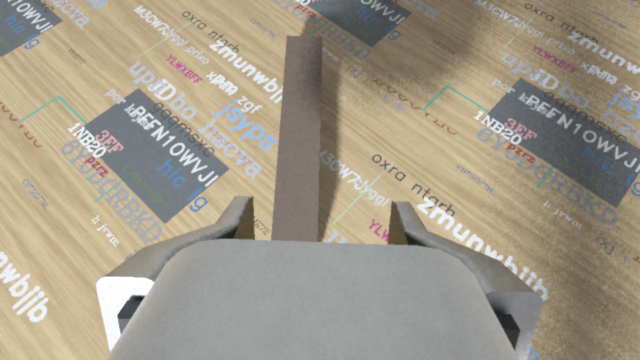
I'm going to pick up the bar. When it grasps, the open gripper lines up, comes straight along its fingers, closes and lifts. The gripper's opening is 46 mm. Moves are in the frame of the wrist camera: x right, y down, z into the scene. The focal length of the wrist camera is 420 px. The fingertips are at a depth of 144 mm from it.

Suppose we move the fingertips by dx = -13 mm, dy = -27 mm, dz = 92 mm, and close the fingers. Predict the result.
It's held firmly, and lifts cleanly.

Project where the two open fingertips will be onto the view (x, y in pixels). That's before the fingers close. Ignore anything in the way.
[257, 158] and [339, 161]

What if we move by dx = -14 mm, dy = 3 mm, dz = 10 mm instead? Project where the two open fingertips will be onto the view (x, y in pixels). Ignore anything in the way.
[220, 229] and [346, 234]
